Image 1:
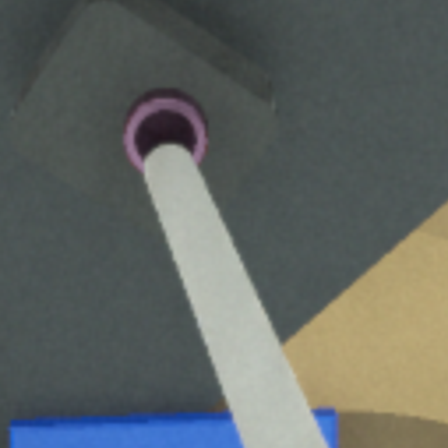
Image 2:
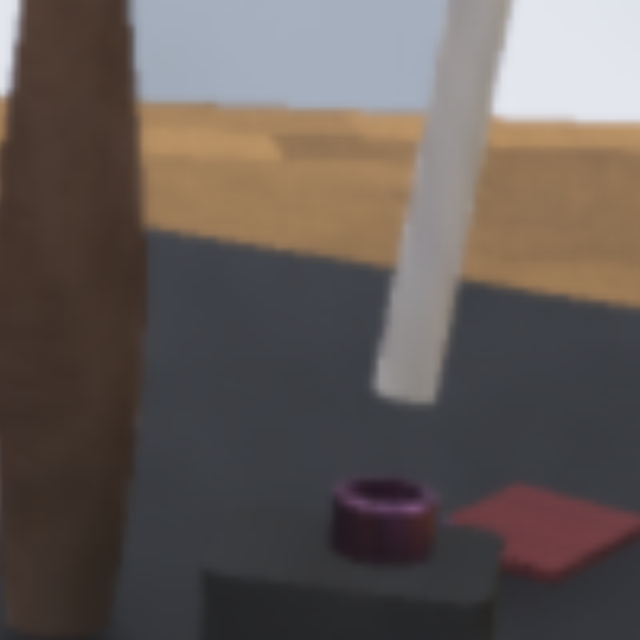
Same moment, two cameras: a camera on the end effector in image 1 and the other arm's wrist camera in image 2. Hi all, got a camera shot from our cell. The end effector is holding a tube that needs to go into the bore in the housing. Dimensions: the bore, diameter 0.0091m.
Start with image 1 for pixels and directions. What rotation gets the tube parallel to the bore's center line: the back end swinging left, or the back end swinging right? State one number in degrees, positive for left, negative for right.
7

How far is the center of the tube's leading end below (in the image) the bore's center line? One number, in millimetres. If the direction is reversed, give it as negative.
1.2

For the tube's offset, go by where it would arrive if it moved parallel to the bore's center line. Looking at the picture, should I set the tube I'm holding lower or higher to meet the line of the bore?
higher
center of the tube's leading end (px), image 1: (169, 169)
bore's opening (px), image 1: (165, 140)
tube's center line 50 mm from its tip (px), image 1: (215, 280)
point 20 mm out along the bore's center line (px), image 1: (164, 175)
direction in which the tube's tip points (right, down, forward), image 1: [-0.22, -0.32, 0.92]
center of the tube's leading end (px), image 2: (404, 393)
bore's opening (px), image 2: (386, 491)
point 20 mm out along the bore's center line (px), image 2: (400, 325)
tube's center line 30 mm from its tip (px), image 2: (455, 132)
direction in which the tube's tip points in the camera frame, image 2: [-0.18, 0.91, 0.38]
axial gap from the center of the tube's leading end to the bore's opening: 12.3 mm
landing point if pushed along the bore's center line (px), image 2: (395, 493)
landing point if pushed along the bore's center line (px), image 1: (170, 147)
